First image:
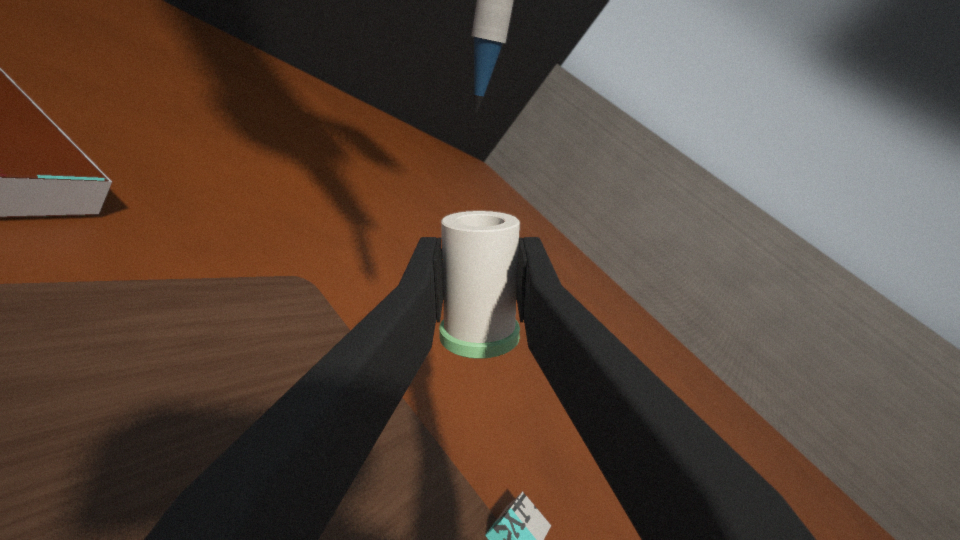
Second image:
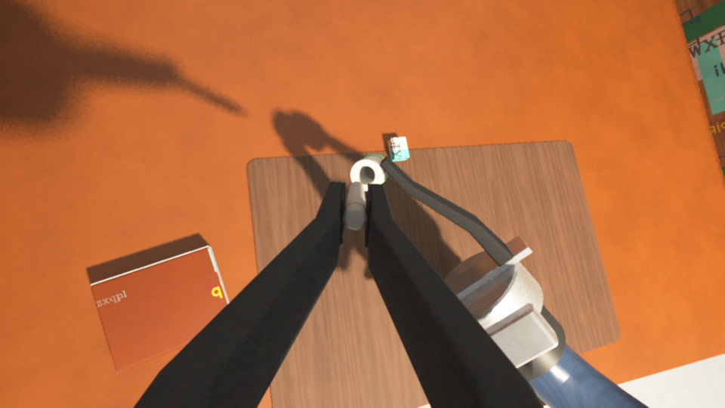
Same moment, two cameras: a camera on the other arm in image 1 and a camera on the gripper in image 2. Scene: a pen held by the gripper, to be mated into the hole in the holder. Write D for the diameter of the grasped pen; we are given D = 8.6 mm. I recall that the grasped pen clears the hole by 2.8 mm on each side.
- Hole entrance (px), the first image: [480, 219]
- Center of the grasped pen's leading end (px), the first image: [476, 112]
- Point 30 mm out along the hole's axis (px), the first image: [481, 112]
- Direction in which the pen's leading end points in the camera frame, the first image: [-0.18, 0.87, 0.47]
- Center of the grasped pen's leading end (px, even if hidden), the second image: [356, 184]
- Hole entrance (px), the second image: [365, 175]
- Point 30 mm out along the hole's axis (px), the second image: [356, 181]
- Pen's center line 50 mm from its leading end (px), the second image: [356, 197]
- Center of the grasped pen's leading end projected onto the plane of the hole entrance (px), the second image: [365, 178]
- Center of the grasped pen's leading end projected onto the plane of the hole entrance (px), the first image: [475, 221]
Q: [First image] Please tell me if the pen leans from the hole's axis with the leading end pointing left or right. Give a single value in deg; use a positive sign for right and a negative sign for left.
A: -10
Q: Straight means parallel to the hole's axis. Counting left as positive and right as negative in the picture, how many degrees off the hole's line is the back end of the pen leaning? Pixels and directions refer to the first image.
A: -10°
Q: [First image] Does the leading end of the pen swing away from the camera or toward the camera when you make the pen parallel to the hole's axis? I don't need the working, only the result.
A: Toward
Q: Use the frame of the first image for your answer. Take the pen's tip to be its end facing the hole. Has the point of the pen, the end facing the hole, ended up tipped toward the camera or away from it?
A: Away from it
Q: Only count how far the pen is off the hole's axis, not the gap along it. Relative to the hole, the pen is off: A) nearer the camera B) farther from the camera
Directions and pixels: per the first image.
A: A
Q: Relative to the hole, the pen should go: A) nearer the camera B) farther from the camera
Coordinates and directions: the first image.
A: B
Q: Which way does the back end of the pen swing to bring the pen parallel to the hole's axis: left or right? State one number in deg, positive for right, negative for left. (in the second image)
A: -12
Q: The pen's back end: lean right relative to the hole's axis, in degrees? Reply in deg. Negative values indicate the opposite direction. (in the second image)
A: 12
